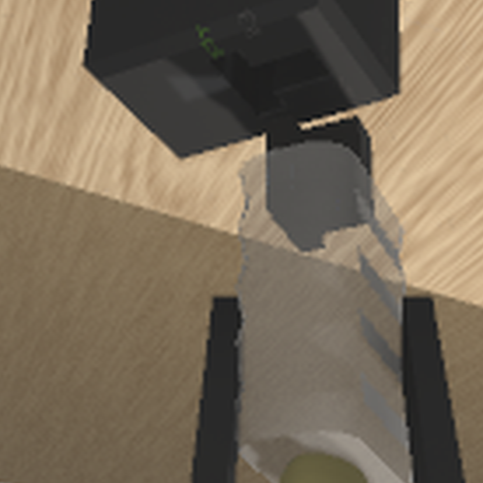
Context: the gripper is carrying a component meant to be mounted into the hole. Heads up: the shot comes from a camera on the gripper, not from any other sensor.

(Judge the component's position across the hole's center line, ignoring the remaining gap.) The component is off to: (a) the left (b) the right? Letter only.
b
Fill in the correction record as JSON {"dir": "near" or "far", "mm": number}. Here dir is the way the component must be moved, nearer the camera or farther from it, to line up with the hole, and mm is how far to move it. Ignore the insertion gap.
{"dir": "near", "mm": 12.2}
